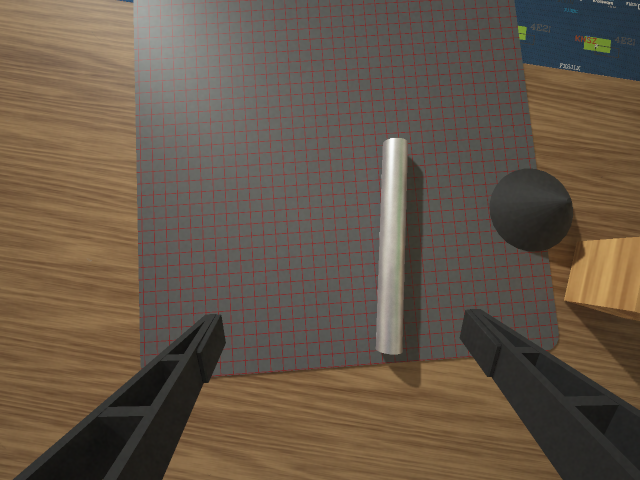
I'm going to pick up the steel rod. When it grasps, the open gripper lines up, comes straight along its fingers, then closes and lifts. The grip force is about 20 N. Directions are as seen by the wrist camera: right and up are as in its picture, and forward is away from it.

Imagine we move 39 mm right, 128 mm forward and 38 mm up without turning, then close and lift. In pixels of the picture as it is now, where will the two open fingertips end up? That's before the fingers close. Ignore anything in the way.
(320, 236) and (431, 235)

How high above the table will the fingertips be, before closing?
5 mm

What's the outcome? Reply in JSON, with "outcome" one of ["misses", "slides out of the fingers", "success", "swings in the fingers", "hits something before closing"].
{"outcome": "success"}
